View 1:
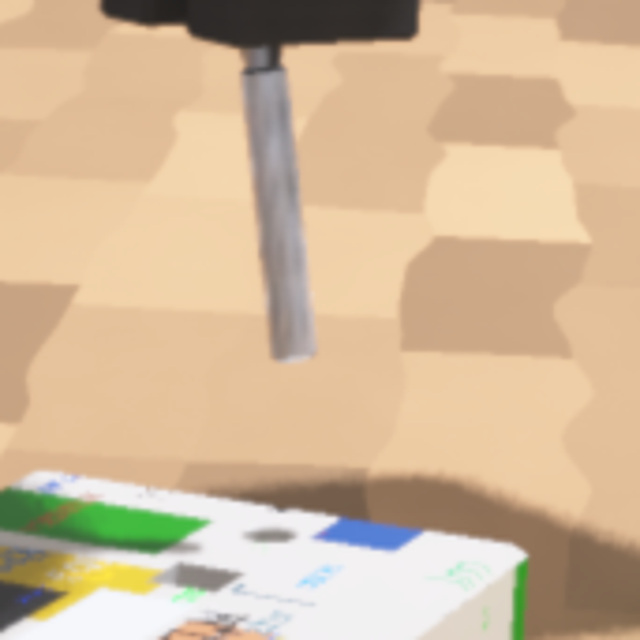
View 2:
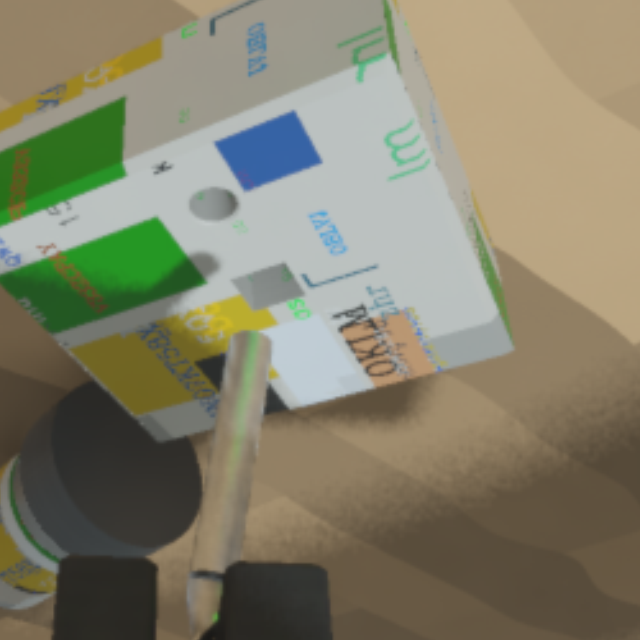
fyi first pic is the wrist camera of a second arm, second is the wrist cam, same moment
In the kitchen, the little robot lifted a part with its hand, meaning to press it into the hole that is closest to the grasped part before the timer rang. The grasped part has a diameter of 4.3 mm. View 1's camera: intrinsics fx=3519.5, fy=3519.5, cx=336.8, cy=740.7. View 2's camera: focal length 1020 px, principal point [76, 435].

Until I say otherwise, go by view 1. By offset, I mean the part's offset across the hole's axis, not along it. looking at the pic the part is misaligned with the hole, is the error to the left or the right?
to the right
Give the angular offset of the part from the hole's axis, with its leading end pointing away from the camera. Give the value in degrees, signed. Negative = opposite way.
-5
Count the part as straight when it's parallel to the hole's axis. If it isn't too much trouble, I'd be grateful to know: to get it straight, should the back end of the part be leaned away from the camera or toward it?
Toward
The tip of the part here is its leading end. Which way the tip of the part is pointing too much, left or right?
It points too much to the right.
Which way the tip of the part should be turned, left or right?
It should be turned to the left.
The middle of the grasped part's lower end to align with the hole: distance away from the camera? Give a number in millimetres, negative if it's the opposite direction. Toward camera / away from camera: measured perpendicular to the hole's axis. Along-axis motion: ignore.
3.2
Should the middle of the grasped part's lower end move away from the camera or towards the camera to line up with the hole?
away
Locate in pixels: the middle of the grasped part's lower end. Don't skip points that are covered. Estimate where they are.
[294, 358]
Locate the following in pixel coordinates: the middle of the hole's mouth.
[267, 534]
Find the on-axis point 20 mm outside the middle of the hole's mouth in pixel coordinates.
[274, 320]
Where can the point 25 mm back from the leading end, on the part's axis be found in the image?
[263, 76]
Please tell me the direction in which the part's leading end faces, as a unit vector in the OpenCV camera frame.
[0.10, 0.96, 0.26]
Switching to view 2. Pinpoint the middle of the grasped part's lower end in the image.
[251, 339]
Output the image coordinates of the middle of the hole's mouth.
[213, 206]
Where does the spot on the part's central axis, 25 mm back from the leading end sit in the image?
[213, 574]
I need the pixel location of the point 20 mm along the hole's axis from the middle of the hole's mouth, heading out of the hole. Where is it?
[214, 358]
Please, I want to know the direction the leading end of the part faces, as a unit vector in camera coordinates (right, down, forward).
[0.21, -0.87, 0.45]
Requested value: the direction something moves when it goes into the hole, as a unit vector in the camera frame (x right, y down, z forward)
[0.06, -0.85, 0.52]
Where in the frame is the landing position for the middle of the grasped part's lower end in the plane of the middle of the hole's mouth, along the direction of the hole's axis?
[247, 210]
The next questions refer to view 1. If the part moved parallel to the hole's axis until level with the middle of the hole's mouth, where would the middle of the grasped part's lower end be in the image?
[287, 544]
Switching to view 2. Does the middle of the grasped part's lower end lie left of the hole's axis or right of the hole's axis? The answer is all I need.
right
